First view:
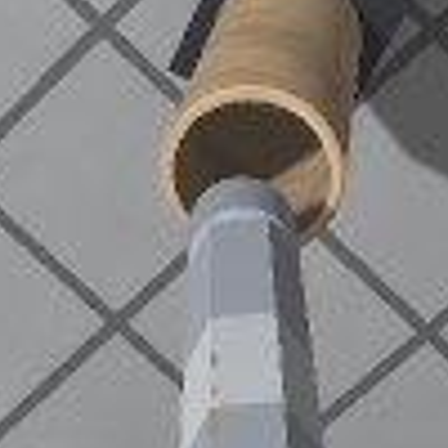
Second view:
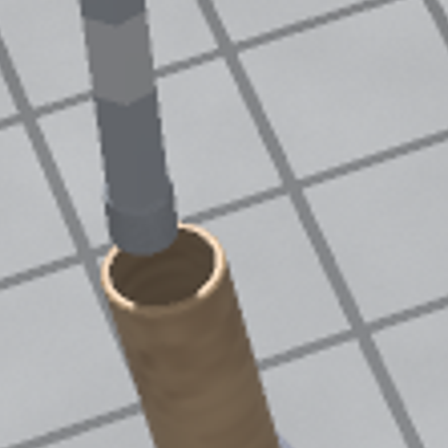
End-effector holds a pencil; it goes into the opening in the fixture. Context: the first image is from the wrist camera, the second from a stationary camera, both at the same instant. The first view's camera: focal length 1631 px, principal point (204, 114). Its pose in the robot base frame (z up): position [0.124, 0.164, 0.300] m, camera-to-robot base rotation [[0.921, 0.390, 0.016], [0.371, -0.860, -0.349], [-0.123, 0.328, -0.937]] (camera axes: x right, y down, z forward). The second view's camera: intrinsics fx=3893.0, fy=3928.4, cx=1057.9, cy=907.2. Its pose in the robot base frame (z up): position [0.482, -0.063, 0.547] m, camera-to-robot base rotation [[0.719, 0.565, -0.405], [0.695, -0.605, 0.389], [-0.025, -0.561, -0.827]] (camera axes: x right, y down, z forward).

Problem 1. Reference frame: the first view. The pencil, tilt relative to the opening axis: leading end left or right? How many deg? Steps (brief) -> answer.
Leading end at (242, 223)
30 mm back along its center line: (249, 378)
If it were straight, that would be at (198, 392)
The difference has a component of 45.4 px right
At about 14.49 px/mm, that's 45.4 / 14.49 = 3.1 mm
Its rear end leans asin(3.1 / 30) = 6° that way, so its leading end points left
=> Left, 6°
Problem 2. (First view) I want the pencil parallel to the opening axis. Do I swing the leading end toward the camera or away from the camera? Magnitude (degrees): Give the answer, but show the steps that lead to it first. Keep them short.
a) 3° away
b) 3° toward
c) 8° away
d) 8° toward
If it were straight, the pencil would be seen about 24° from end-on
It's seen about 21° from end-on
Its rear end leans 24 - 21 = 3° toward the camera, so its leading end points away from the camera
=> b
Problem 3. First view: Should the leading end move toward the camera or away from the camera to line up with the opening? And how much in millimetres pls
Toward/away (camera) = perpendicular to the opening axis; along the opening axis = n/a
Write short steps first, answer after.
The first view: leading end at (242, 223), opening at (251, 175)
The second view: leading end at (144, 234), opening at (162, 266)
Let g be the gap along the axis, d the offset away from the first view's camera, and s the offset to the right in the first view
s ≈ 0.3 mm
In the first view it looks 4.3 mm out along the axis: 0.37 g + 0.93 d = 4.3
In the second view it looks 4.6 mm out along the axis: 0.71 g - 0.4 d - 0.57 s = 4.6
Solving: g = 7.6 mm, d = 1.6 mm
=> Toward, 1.6 mm
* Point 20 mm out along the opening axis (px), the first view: (227, 267)
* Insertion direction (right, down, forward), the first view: [0.12, -0.33, 0.94]
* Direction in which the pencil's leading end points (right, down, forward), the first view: [0.01, -0.29, 0.96]
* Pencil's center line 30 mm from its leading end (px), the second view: (121, 68)
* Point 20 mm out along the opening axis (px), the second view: (129, 158)
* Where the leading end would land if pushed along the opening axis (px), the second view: (156, 274)
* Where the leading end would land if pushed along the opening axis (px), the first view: (250, 191)
